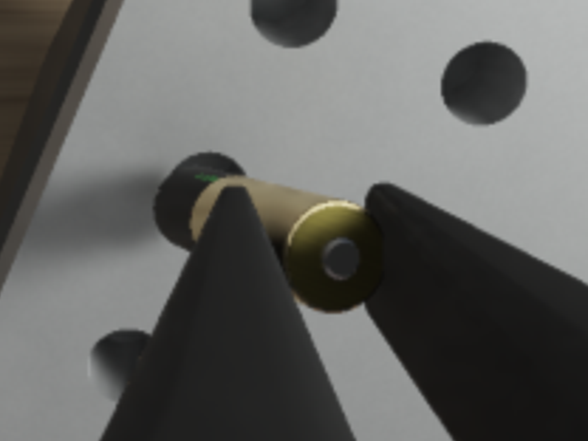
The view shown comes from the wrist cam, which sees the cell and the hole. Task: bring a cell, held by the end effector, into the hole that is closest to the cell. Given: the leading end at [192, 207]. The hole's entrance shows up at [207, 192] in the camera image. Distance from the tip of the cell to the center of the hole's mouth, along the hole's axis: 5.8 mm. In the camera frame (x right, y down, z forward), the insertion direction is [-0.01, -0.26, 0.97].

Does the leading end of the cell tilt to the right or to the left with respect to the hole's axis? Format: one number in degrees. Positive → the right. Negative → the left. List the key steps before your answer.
Leading end at [192, 207]
30 mm back along its center line: [280, 237]
If it were straight, that would be at [215, 305]
The difference has a component of 79.8 px to the right
At about 9.85 px/mm, that's 79.8 / 9.85 = 8.1 mm
Its tail end leans asin(8.1 / 30) = 16° that way, so its leading end points to the left
=> -16
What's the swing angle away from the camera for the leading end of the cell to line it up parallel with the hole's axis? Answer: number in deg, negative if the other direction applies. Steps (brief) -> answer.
Leading end at [192, 207]
30 mm back along its center line: [280, 237]
If it were straight, that would be at [215, 305]
The difference has a component of 44.2 px nearer to the camera
At about 9.13 px/mm, that's 44.2 / 9.13 = 4.8 mm
Its tail end leans asin(4.8 / 30) = 9° that way, so its leading end points further from the camera
=> -9
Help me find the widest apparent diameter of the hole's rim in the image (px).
85
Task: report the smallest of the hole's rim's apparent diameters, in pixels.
80
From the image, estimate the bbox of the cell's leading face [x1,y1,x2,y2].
[154, 167, 231, 247]
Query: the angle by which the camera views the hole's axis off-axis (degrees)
19
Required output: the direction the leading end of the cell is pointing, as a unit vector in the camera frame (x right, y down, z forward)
[-0.23, -0.03, 0.97]
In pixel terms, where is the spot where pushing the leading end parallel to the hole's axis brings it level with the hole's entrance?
[189, 192]
